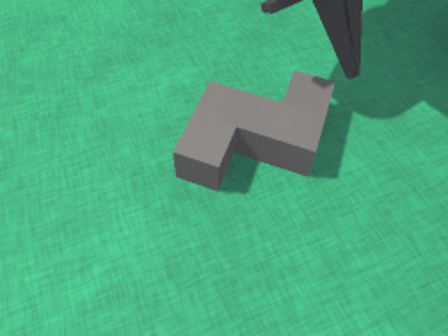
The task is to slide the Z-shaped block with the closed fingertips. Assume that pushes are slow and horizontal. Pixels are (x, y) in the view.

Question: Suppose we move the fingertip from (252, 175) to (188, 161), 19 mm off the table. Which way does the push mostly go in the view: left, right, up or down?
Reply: left

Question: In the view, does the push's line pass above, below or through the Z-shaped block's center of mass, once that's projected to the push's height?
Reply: Below it

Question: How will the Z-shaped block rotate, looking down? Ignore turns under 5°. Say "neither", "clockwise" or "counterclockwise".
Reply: clockwise
